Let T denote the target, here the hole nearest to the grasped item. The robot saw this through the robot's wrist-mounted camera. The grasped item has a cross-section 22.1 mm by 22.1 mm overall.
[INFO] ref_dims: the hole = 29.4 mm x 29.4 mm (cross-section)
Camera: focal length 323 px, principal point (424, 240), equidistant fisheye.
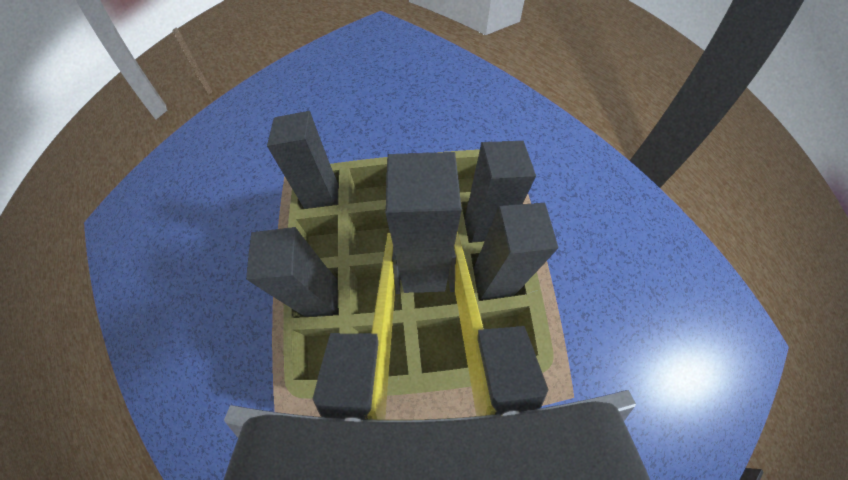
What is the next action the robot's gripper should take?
Roll the grasped item 4° anticlockwise, as seen from its back end. Move the grasped item 8.0 mm to the right. Then push it straight in.
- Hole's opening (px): (437, 281)
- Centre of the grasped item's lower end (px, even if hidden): (423, 273)
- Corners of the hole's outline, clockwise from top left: (409, 260), (459, 255), (466, 302), (414, 308)
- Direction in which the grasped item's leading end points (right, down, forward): [0.00, 0.42, 0.91]
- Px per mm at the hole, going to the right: 1.7
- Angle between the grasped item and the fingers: 52°
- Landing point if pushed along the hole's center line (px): (423, 278)
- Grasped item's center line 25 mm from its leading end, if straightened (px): (423, 256)
